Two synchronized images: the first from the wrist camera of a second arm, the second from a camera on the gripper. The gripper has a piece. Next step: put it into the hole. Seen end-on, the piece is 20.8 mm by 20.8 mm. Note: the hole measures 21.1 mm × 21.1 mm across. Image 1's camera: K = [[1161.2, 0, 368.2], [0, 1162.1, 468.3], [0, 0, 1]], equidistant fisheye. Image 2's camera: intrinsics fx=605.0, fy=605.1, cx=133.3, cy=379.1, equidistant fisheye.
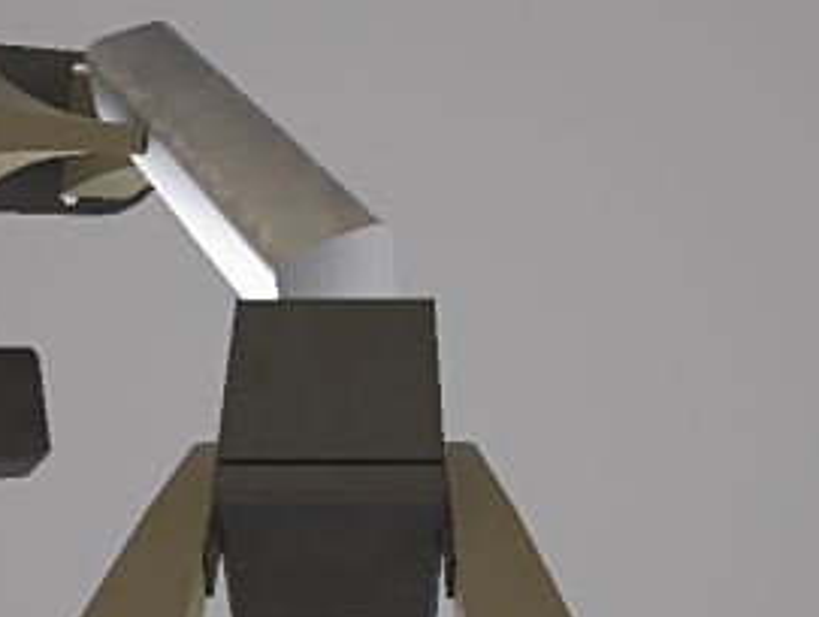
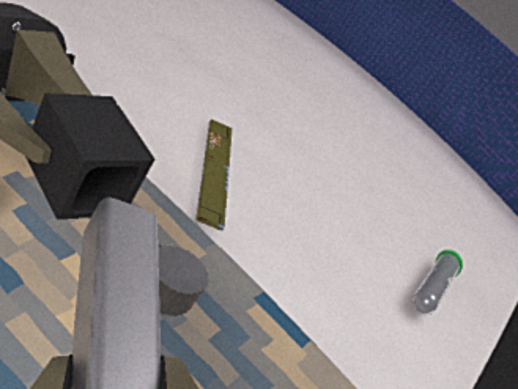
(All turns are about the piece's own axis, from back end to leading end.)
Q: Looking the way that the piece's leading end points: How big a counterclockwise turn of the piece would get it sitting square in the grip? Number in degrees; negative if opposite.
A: 25
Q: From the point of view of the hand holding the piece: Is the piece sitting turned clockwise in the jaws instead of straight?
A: yes
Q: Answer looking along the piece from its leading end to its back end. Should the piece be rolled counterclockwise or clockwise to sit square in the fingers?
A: clockwise
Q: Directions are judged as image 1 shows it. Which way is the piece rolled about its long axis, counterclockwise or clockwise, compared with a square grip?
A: counterclockwise
